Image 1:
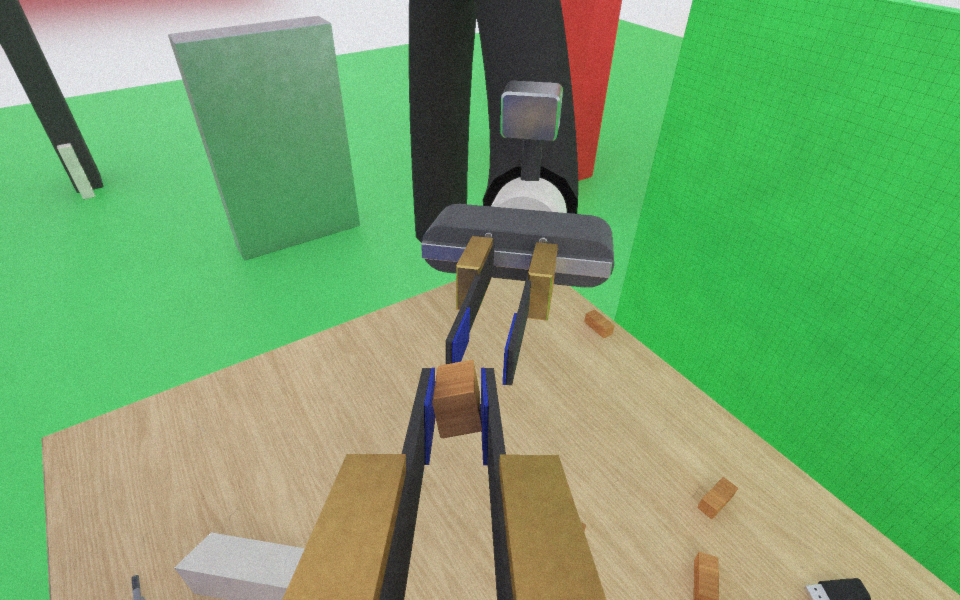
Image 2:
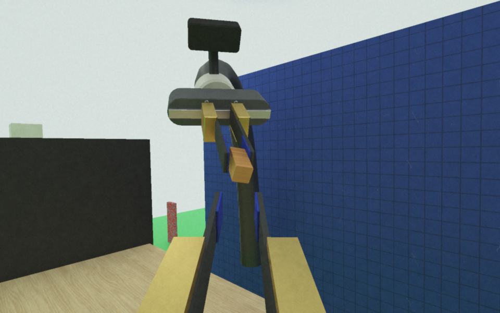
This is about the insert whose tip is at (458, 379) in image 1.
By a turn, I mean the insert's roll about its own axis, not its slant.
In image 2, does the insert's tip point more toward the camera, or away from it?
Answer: Toward
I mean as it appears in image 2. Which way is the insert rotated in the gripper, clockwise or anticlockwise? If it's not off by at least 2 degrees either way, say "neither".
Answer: Clockwise
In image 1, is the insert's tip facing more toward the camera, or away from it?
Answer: Away
